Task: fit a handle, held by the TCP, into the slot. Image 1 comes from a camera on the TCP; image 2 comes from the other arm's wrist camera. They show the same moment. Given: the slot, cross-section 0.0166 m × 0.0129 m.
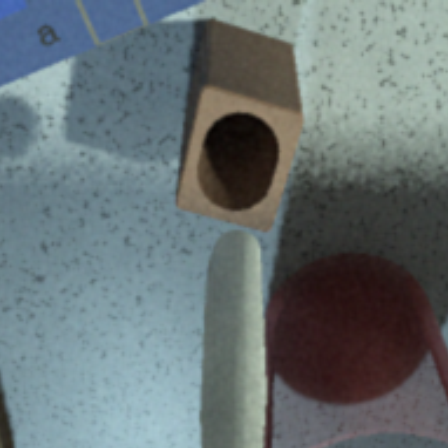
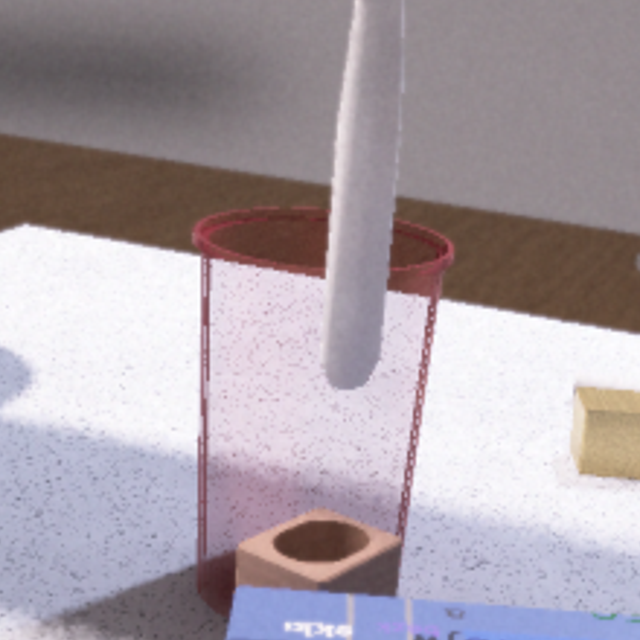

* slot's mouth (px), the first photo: (237, 163)
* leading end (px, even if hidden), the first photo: (233, 251)
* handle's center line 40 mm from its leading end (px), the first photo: (232, 400)
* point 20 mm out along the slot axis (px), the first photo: (238, 214)
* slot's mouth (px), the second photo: (321, 541)
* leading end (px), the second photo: (347, 384)
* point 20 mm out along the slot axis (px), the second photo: (331, 419)
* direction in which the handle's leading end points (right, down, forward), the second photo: [-0.09, 0.97, 0.22]
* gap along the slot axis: 25 mm
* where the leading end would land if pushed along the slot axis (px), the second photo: (335, 533)
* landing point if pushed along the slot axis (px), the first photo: (233, 184)
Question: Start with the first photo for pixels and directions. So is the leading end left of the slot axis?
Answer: yes
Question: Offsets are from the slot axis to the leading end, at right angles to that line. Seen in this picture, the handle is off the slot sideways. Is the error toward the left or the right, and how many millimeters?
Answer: Toward the left, 1 mm
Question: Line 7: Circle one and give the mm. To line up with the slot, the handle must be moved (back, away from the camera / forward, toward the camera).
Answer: Forward, toward the camera, 4 mm
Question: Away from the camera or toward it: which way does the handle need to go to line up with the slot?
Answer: toward
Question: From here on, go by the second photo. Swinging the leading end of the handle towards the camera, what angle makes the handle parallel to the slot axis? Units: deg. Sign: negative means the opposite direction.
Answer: 0
